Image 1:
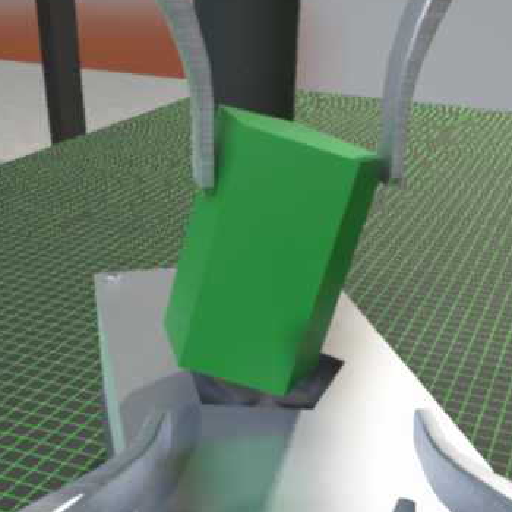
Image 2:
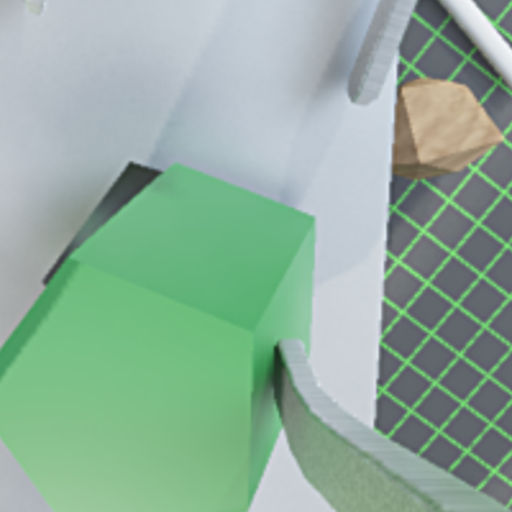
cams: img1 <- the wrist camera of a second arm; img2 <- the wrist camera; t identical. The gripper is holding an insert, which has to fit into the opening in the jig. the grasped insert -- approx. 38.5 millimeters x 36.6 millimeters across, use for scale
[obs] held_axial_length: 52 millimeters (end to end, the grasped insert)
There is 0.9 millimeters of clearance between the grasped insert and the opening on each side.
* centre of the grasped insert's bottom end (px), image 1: [237, 355]
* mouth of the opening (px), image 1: [262, 370]
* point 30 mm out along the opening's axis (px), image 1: [264, 253]
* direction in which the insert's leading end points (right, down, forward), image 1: [-0.29, 0.88, 0.38]
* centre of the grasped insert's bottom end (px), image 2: [211, 281]
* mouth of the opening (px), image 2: [169, 281]
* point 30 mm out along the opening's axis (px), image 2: [176, 340]
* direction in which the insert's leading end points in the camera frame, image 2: [0.28, -0.32, 0.90]
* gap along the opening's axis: 5.8 mm
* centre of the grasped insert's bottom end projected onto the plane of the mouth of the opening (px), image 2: [209, 271]
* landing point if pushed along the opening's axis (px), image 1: [237, 376]
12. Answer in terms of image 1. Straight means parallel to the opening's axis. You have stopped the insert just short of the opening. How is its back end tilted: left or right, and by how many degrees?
Right, 15°
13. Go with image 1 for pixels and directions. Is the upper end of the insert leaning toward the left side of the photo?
No
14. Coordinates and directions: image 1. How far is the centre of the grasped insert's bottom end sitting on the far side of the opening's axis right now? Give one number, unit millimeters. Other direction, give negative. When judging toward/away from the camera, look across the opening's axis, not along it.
-3.3
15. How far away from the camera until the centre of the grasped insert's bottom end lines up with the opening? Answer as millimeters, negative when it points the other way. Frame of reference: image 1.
3.3
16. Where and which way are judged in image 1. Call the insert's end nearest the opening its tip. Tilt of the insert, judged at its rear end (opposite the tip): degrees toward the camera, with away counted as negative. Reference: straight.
-6°
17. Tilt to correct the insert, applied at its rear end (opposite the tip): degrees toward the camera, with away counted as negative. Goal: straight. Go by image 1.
6°
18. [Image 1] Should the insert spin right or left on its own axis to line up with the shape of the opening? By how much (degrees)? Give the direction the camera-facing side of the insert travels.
0 degrees
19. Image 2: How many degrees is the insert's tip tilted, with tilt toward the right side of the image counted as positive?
16°
